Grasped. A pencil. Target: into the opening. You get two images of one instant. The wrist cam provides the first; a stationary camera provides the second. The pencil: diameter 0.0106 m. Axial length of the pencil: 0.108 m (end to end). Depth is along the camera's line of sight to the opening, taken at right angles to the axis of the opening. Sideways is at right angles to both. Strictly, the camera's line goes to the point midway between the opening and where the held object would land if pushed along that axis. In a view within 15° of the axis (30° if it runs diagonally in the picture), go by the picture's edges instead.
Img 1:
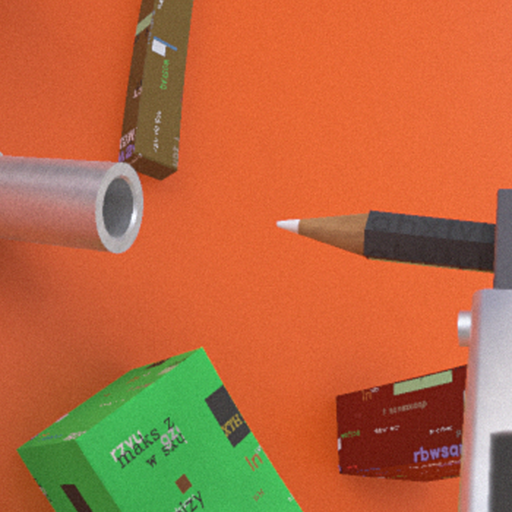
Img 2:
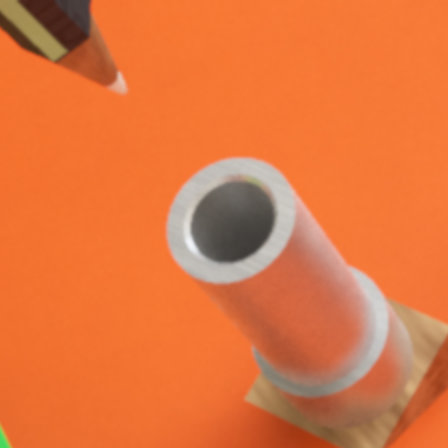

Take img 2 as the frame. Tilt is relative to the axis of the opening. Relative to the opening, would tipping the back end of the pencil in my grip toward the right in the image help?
Yes
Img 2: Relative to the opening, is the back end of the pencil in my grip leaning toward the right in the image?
No
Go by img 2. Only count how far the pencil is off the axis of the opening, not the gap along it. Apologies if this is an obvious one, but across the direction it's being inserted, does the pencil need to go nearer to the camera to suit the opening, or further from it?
nearer
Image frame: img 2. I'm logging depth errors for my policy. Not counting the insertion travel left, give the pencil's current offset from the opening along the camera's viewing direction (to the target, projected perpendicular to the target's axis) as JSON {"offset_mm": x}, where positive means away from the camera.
{"offset_mm": 0.9}
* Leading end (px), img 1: (277, 224)
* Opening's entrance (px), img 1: (120, 208)
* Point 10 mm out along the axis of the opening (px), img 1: (156, 211)
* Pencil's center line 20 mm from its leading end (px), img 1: (371, 235)
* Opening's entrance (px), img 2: (230, 219)
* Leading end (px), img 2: (123, 91)
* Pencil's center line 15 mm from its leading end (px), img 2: (73, 40)
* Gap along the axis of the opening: 39.8 mm
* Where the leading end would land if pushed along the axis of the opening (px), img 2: (225, 217)
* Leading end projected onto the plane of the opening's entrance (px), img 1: (118, 210)
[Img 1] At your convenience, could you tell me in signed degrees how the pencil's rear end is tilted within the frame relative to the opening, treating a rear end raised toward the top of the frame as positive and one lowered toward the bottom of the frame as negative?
-3°
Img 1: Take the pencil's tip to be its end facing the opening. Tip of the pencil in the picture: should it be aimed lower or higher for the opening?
lower
